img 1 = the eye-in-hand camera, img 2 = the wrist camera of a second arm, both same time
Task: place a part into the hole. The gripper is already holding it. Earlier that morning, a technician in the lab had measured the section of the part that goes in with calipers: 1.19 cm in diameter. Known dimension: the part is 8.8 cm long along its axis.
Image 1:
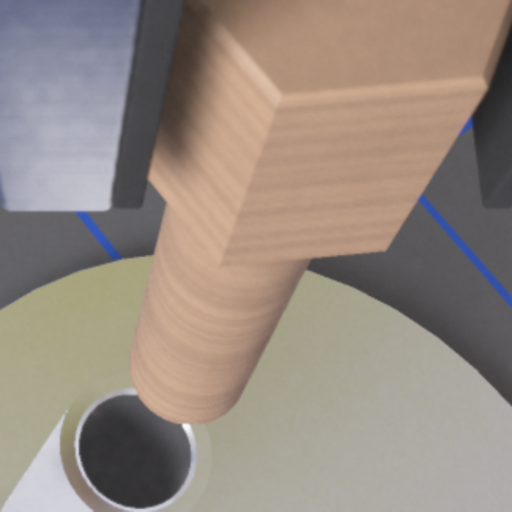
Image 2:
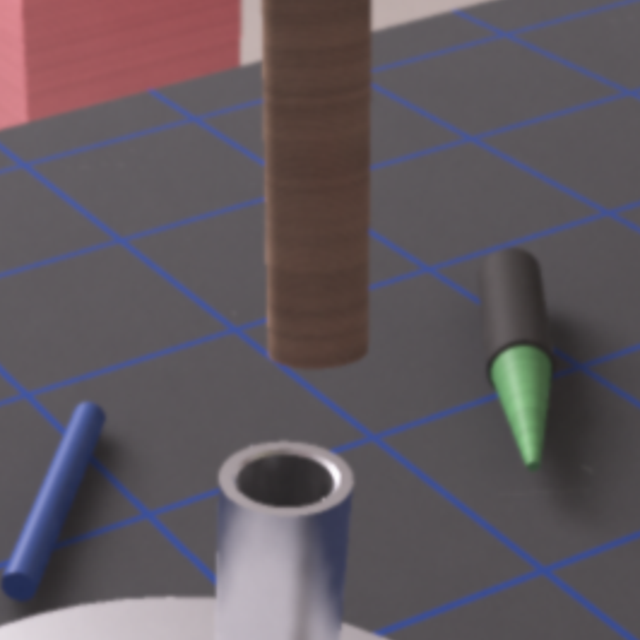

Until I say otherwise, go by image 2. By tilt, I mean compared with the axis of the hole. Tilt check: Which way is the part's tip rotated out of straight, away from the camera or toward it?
The tip is rotated 10° toward the camera.

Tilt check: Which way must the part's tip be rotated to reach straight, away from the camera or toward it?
The tip must be rotated 10° away from the camera.

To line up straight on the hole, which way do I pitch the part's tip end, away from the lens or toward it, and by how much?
Away from the lens, 10°

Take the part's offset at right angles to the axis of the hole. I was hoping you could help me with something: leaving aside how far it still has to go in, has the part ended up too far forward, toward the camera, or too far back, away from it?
forward

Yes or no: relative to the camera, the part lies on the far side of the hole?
No

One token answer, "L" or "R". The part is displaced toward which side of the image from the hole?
R

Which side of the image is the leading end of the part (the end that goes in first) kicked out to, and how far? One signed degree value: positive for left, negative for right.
-4°

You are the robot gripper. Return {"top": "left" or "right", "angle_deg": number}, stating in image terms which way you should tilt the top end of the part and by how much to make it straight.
{"top": "right", "angle_deg": 4}
